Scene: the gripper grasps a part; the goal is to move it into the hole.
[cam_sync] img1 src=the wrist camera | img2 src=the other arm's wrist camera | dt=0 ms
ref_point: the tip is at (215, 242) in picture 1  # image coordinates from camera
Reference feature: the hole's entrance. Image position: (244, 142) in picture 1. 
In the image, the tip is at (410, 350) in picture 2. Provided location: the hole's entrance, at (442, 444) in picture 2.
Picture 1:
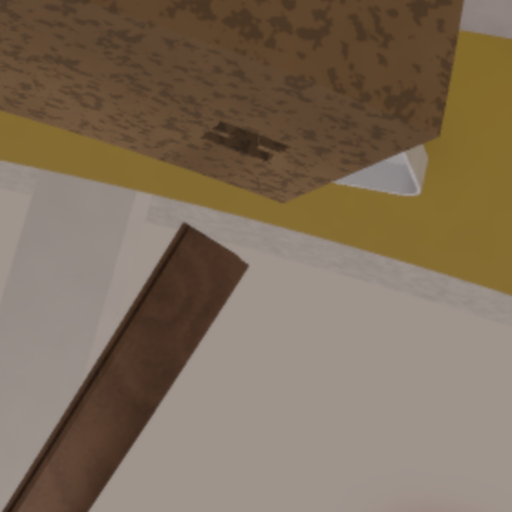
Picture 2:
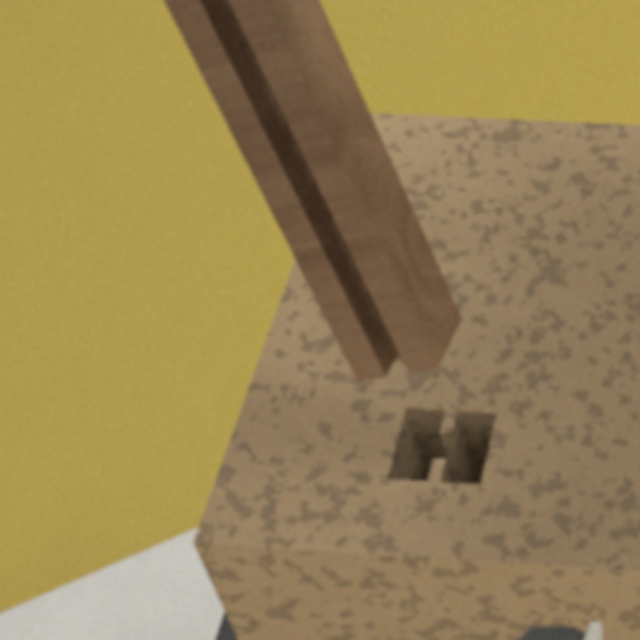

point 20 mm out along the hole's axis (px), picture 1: (209, 272)
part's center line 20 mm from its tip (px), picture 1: (142, 357)
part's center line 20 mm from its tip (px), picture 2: (331, 183)
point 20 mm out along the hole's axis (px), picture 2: (414, 320)
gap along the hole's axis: 15.4 mm
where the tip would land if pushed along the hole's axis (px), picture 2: (433, 443)
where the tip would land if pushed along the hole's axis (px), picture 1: (242, 144)
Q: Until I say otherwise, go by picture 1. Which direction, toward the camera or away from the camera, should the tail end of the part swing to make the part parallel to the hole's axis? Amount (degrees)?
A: 13.6 deg toward
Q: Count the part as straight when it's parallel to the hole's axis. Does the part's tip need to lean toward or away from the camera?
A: It needs to lean away from the camera.
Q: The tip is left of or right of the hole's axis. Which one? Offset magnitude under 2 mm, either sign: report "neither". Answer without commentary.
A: neither
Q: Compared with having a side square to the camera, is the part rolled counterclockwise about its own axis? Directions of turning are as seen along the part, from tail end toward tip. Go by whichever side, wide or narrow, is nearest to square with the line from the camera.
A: no
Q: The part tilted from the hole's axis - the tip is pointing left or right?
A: right
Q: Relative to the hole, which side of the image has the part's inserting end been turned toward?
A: Right
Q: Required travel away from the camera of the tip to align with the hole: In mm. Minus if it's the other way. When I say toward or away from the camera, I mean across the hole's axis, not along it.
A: -1.1
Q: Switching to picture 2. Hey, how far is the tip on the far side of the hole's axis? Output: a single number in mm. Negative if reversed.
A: 0.4
